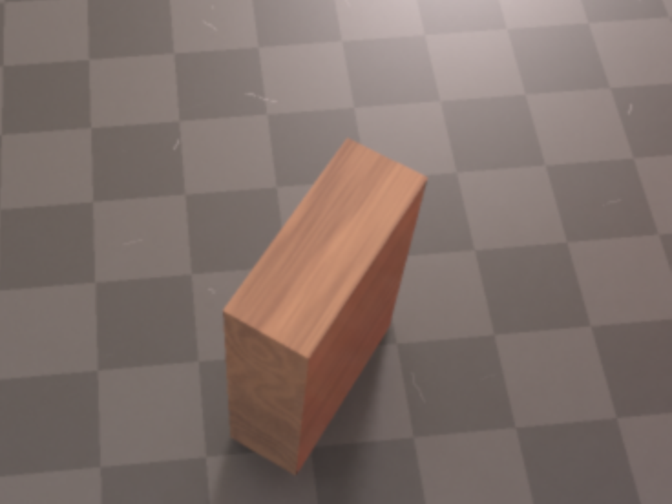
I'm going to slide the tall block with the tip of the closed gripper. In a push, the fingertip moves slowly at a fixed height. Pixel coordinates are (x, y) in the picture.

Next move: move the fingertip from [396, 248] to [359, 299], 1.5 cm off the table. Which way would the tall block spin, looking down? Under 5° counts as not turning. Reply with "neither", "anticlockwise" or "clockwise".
neither
